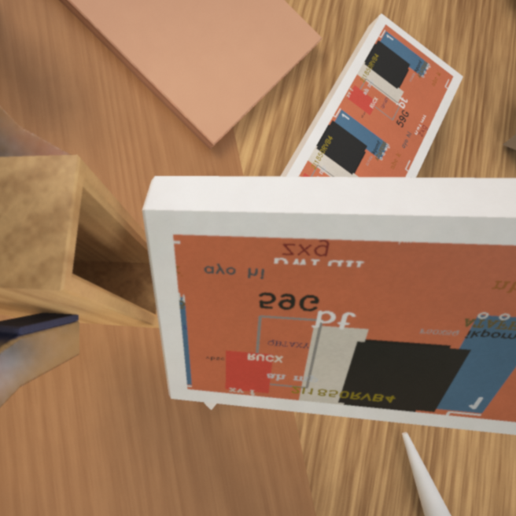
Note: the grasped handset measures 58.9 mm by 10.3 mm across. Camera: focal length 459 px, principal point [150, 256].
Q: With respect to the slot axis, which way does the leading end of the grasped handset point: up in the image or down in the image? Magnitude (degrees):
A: up, 0.6°

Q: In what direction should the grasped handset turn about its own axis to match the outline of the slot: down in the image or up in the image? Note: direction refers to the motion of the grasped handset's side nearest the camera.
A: down

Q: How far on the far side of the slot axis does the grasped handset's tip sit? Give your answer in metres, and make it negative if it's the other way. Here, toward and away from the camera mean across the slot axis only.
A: -0.006

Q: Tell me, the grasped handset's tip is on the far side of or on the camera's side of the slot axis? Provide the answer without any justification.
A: camera's side

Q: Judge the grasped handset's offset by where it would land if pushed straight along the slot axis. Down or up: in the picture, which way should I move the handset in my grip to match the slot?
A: up

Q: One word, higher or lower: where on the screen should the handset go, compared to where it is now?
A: higher

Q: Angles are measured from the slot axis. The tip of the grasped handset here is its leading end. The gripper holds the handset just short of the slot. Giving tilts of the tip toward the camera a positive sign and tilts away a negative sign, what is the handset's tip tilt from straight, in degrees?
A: +2.8°

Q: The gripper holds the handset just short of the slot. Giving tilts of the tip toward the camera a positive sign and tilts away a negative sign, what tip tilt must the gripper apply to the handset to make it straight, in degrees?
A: -2.8°

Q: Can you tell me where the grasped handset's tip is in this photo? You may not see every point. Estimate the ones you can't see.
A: [161, 304]

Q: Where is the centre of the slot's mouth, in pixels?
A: [131, 266]

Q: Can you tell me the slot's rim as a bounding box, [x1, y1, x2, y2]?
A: [74, 183, 163, 314]

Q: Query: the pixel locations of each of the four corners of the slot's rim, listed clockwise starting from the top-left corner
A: [85, 183], [163, 263], [158, 314], [74, 272]

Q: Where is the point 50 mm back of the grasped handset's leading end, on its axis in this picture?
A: [413, 320]

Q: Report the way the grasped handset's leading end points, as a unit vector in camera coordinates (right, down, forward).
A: [-0.98, -0.04, 0.20]

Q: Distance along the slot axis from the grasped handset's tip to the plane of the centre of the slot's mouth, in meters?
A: 0.009 m

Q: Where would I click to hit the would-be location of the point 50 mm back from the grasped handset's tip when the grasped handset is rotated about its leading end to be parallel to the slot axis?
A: [417, 319]

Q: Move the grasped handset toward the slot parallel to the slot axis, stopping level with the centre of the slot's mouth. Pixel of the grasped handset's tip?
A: [122, 302]

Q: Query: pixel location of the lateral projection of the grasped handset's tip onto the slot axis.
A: [169, 267]

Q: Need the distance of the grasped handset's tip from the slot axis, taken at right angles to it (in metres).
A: 0.010 m
